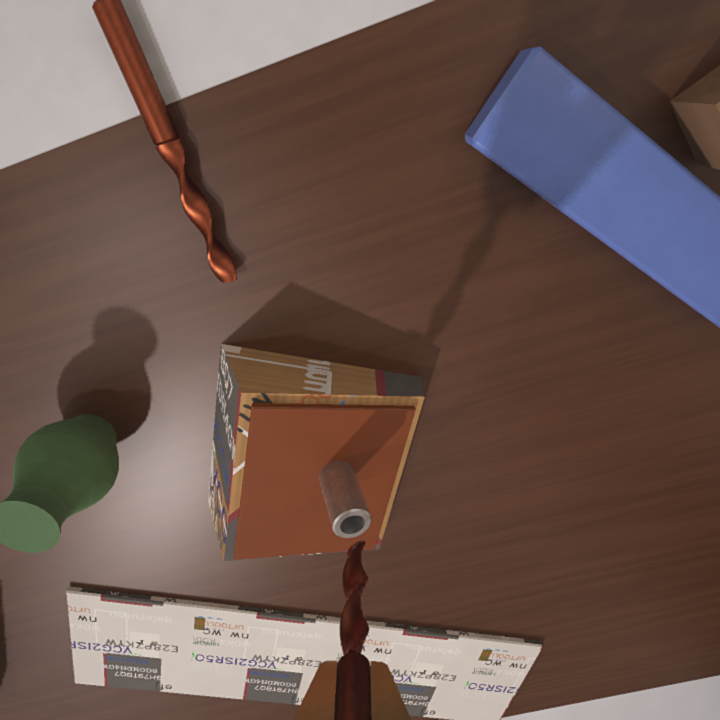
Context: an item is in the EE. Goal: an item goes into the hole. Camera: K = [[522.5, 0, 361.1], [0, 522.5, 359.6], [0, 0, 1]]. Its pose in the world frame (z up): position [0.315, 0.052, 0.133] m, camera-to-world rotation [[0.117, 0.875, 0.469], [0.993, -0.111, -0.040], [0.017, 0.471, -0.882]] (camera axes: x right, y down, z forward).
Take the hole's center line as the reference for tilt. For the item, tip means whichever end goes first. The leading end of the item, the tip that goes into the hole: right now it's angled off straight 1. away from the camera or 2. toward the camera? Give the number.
1

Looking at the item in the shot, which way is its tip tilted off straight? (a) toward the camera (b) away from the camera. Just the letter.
b

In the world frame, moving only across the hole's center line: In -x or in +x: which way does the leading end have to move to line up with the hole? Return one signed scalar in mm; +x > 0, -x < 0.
-3.0

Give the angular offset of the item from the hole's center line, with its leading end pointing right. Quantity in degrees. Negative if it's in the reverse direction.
11

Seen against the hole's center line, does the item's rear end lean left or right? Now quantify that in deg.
11 deg left

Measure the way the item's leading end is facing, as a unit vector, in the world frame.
[0.23, -0.01, -0.97]

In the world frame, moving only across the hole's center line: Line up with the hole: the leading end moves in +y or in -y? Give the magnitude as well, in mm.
0.7 mm +y

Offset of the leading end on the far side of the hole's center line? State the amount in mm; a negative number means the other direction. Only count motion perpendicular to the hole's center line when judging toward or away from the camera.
2.9

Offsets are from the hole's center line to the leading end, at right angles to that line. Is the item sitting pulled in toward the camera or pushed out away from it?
Pushed out away from the camera, 2.9 mm.

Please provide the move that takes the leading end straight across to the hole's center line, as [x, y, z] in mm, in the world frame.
[-3.0, 0.7, 0.1]

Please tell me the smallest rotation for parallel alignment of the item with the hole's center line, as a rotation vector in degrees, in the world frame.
[-13, 17, -3]

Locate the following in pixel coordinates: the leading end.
(356, 548)

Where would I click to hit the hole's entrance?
(352, 524)

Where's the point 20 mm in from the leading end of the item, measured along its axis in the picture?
(354, 606)

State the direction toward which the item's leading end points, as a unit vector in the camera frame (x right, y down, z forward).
[0.00, -0.26, 0.97]

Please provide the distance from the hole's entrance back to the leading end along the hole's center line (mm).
4.9

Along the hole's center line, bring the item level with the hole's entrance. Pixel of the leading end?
(351, 533)

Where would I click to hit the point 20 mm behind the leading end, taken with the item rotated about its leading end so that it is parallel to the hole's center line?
(379, 622)
